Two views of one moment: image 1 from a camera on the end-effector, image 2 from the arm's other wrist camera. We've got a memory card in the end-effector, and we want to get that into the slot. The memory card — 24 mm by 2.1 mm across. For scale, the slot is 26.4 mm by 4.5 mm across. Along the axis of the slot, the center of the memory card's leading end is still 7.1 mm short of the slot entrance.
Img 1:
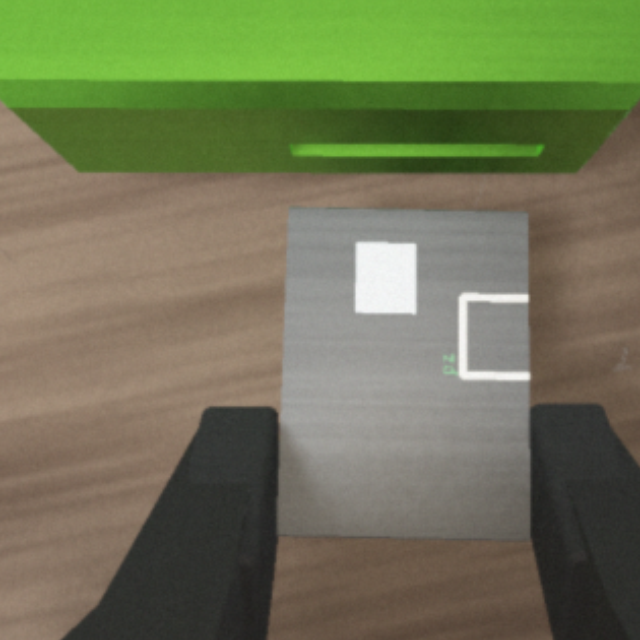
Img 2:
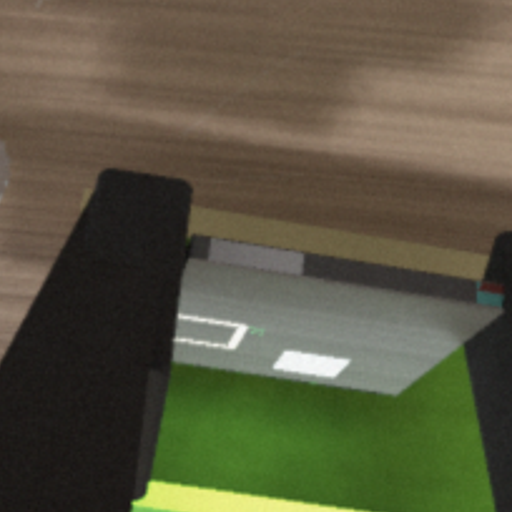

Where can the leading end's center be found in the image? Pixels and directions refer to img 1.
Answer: (407,210)

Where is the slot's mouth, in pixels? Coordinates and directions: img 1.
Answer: (416,150)

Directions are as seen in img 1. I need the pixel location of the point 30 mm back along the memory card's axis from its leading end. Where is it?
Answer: (403,516)

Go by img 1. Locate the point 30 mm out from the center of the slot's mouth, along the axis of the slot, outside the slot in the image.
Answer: (418,440)

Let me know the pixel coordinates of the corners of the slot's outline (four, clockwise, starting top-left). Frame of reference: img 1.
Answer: (289,144), (545,144), (537,156), (292,155)

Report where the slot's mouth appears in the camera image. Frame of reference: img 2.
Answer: (258,352)

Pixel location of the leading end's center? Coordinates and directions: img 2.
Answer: (275,366)

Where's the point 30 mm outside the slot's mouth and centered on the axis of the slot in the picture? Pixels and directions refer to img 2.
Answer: (309,266)

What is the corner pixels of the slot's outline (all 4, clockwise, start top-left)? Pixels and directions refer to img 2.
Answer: (134,311), (385,350), (382,394), (126,355)

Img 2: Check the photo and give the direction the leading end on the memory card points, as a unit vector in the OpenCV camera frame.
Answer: [-0.19, 0.47, 0.86]

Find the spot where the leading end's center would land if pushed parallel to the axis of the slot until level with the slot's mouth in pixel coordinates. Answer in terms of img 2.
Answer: (265,382)

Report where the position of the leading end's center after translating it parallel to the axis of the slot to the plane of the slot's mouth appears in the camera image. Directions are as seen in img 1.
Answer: (407,142)

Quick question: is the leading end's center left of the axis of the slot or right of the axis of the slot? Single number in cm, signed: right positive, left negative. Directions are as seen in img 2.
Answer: +0.07

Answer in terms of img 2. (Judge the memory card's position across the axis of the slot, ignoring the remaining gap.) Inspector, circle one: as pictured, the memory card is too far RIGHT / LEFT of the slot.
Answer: Right

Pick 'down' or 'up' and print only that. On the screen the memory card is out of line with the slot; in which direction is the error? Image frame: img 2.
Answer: down

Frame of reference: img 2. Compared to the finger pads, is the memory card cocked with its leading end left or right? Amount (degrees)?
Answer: Left, 1.6 degrees

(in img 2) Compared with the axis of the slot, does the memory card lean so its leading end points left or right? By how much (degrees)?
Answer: Left, 1.2 degrees

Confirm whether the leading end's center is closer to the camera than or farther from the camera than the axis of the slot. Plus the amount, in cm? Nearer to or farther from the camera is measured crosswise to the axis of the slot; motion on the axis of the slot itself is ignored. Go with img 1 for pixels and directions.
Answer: Closer, 0.29 cm

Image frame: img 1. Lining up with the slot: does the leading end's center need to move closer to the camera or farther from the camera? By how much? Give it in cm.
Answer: Farther, 0.29 cm

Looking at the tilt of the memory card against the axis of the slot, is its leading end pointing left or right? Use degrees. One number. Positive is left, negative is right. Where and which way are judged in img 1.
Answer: -1.2
